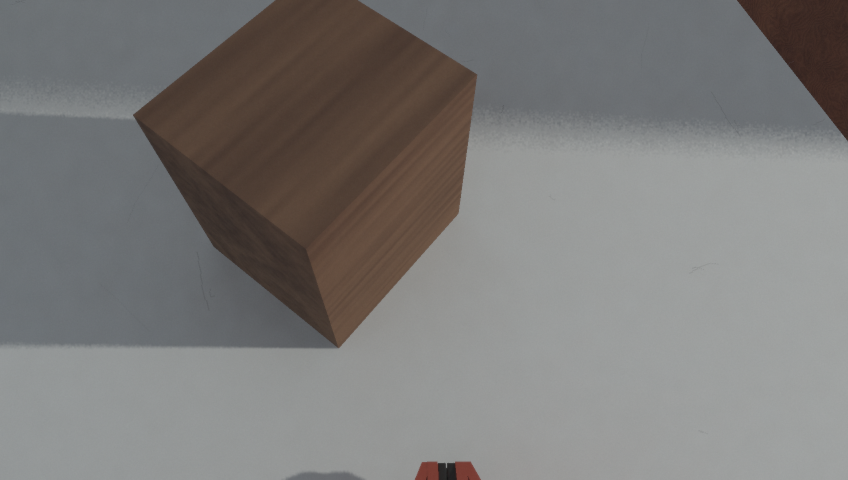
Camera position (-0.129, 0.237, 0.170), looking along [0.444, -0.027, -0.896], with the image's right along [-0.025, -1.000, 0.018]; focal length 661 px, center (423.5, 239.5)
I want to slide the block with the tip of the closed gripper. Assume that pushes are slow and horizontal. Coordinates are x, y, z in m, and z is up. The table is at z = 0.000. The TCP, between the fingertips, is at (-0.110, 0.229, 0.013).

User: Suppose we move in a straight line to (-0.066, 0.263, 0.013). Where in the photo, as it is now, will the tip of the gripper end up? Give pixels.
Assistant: (305, 291)

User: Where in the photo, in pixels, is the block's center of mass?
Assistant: (326, 173)

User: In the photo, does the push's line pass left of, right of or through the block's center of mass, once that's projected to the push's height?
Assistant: Left of it

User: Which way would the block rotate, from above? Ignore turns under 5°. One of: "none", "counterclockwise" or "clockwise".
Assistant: clockwise

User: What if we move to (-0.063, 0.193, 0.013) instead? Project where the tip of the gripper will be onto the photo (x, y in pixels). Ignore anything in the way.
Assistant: (578, 278)
